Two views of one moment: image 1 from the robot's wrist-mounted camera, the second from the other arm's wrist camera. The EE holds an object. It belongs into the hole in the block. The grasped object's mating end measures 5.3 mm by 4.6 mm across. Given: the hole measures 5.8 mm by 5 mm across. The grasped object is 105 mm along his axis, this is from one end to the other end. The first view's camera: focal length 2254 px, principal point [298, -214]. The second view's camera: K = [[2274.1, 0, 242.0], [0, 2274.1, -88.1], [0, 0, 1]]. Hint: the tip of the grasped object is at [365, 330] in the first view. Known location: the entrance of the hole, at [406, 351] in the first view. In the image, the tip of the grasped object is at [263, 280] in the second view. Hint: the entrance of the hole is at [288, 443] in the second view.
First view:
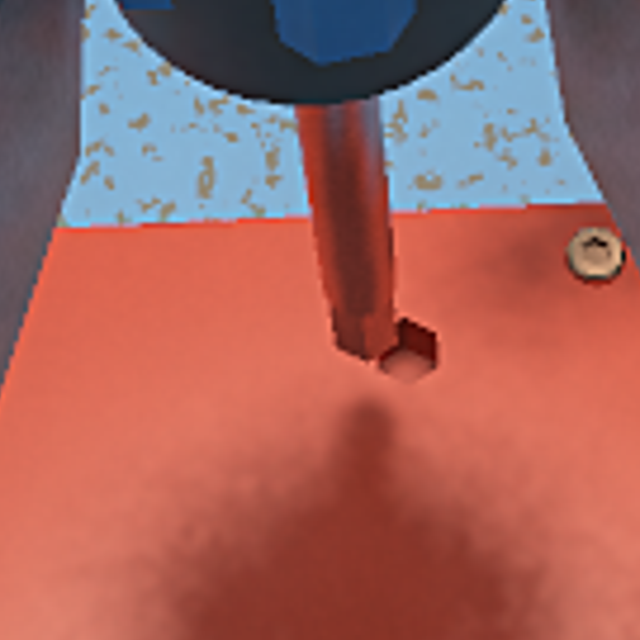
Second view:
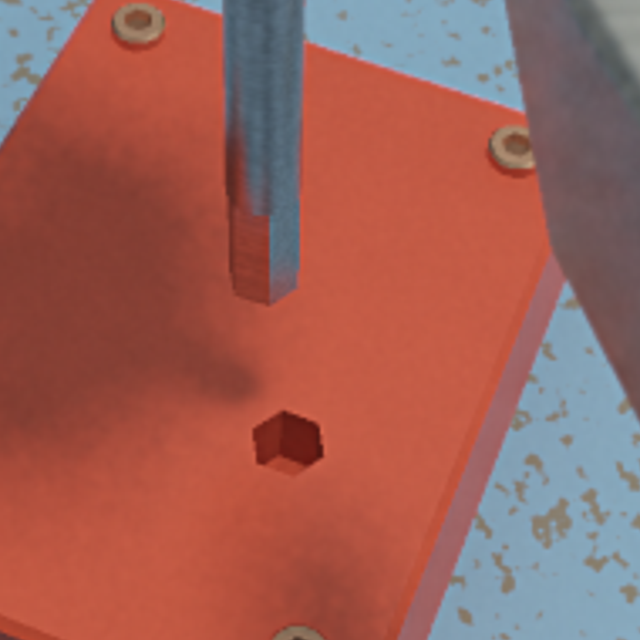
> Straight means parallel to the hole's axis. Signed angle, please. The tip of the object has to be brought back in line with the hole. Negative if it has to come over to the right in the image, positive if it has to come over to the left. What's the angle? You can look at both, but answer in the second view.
2°
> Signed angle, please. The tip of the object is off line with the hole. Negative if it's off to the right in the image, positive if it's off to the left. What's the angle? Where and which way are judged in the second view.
-2°
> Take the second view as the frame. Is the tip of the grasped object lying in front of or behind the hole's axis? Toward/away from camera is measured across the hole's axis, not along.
behind
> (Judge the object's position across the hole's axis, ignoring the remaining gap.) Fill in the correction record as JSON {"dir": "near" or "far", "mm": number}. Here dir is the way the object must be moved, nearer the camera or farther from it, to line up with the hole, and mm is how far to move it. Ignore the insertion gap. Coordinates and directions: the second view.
{"dir": "near", "mm": 4}
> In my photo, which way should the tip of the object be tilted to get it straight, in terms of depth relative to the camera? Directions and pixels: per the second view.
Away from the camera
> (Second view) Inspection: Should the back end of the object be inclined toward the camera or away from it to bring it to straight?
The back end should be inclined 3° toward the camera.
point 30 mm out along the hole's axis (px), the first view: [406, 183]
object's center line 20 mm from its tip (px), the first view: [352, 226]
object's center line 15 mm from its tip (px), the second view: [263, 136]
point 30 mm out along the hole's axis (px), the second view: [307, 187]
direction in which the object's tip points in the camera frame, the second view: [0.01, 0.75, 0.67]
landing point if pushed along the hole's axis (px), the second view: [257, 390]
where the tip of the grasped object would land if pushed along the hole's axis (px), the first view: [368, 399]
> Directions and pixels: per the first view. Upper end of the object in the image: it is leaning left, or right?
left
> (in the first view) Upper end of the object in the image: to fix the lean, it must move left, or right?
right
